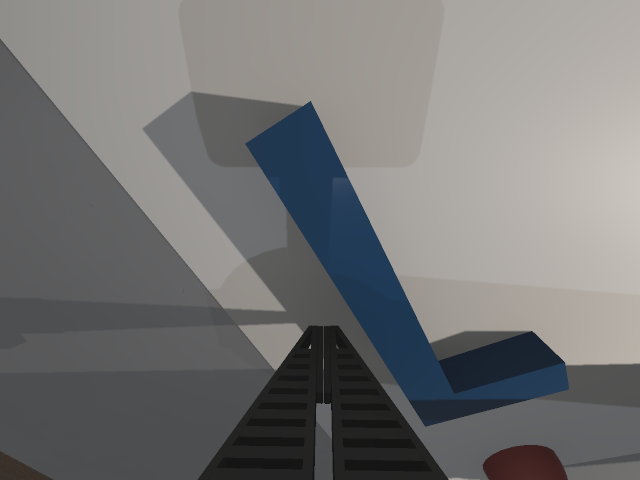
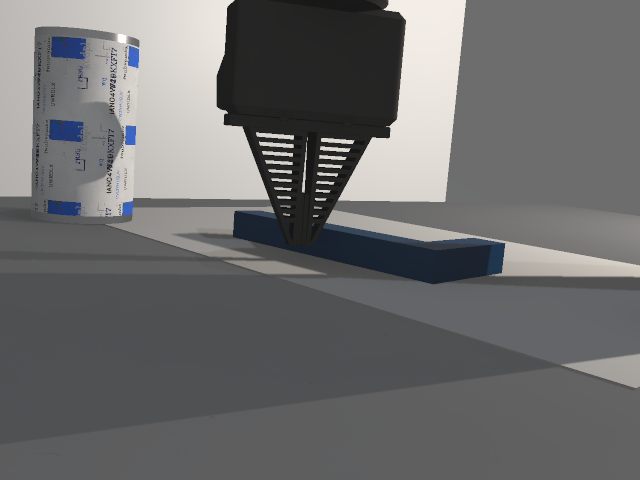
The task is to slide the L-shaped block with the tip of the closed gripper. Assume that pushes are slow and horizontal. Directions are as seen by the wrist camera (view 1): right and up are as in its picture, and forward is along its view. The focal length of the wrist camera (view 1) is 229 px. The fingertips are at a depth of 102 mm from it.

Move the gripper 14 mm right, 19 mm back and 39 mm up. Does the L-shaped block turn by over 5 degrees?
Yes.

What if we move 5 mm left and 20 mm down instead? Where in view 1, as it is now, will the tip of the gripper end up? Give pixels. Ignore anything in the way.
(312, 375)

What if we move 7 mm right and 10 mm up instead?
(338, 308)

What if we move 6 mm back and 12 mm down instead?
(324, 366)
